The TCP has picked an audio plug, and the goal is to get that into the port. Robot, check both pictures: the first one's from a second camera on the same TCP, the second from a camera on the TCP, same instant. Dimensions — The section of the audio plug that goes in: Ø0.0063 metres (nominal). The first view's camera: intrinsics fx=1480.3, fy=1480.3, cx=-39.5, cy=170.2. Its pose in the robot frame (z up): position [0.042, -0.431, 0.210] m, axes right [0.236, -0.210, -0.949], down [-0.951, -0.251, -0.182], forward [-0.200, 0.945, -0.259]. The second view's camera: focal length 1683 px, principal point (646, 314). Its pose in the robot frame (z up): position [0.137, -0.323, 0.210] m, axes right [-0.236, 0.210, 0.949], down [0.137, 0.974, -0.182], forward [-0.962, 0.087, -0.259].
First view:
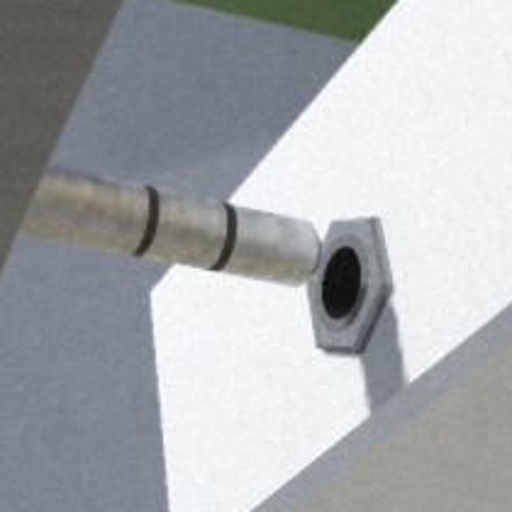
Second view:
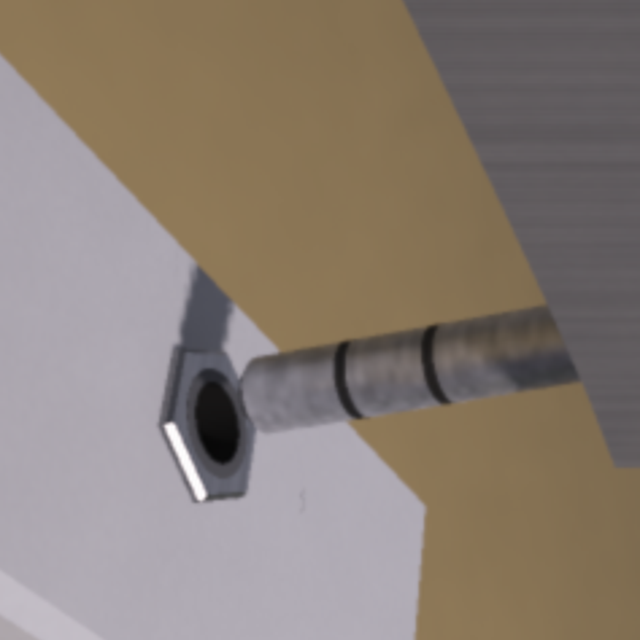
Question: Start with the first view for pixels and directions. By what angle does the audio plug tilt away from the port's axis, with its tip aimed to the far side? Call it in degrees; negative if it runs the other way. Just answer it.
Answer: 0

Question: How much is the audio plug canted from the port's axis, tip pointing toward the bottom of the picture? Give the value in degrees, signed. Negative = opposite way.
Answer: 1

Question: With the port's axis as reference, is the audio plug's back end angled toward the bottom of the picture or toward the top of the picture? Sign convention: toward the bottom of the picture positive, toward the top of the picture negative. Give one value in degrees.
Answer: -1
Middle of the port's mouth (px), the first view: (341, 283)
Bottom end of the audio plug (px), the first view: (309, 255)
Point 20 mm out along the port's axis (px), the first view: (146, 247)
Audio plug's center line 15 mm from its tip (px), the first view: (159, 224)
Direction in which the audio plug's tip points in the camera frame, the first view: [0.95, 0.20, 0.25]
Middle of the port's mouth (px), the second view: (217, 423)
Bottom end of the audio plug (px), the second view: (252, 397)
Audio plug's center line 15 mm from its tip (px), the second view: (421, 367)
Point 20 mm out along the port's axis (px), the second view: (437, 382)
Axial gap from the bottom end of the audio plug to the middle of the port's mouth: 5.0 mm
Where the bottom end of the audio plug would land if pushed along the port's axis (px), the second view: (197, 407)
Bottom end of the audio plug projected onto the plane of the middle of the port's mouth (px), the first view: (357, 264)
